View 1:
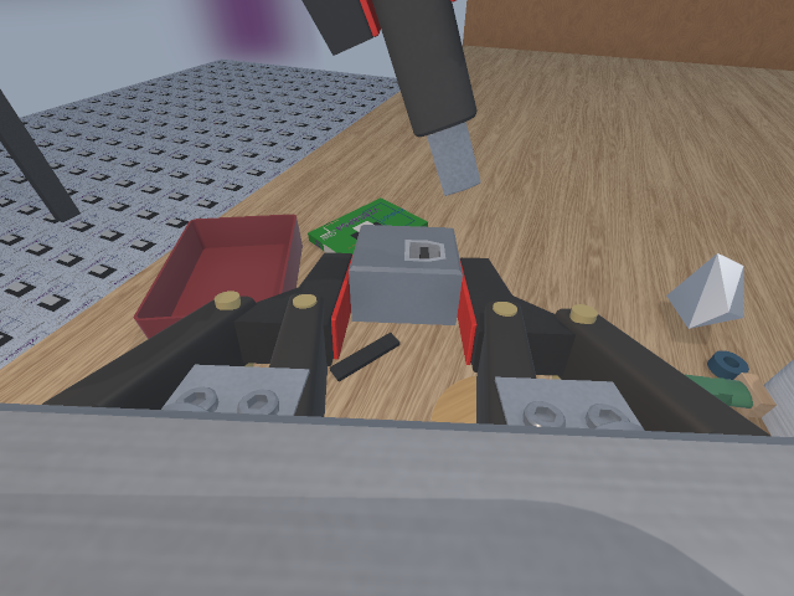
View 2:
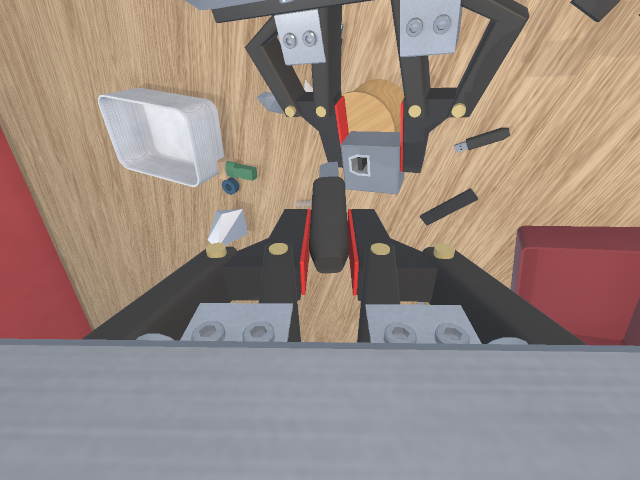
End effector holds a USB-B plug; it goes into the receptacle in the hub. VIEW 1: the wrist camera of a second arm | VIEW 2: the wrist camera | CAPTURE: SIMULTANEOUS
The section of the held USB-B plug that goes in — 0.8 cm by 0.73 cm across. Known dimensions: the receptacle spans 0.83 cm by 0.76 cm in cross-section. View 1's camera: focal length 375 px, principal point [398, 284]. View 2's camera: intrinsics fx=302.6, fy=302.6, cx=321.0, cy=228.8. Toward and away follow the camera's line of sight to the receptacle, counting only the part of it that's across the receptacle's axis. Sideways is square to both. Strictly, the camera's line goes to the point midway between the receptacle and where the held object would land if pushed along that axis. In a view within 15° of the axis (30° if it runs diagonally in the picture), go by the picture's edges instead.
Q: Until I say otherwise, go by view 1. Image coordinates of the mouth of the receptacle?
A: [424, 250]

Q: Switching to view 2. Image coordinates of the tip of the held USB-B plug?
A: [329, 170]

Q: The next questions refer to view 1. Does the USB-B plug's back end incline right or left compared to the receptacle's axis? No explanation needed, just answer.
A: Left

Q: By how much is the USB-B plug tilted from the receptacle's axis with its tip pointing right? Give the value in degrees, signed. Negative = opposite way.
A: 21

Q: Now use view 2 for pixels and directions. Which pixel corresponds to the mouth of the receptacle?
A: [359, 165]

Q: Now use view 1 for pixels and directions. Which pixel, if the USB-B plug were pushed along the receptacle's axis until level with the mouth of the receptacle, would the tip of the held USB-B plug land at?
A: [452, 267]

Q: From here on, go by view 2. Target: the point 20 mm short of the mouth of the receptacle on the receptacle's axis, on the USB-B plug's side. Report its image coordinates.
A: [345, 188]

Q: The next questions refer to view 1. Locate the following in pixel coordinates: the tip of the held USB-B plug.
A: [462, 185]

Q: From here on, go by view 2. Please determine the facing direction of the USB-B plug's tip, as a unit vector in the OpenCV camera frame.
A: [0.02, -0.69, 0.72]

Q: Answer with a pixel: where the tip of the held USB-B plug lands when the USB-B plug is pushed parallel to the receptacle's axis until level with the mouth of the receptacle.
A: [345, 149]

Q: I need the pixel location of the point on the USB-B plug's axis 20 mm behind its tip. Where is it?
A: [329, 201]

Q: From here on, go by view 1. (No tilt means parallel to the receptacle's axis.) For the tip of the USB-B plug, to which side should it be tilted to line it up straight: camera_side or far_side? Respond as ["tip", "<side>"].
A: ["tip", "far_side"]

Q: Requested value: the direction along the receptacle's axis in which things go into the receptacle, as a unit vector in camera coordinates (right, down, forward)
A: [-0.02, 0.83, 0.56]

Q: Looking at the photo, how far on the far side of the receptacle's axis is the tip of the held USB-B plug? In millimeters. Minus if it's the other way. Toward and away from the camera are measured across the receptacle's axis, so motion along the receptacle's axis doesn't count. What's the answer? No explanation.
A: -7

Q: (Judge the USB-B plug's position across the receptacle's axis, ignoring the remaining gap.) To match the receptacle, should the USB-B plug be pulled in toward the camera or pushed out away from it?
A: Pushed out

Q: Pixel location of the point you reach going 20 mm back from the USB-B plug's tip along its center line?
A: [433, 78]

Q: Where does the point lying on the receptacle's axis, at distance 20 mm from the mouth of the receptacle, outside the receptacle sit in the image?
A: [430, 170]
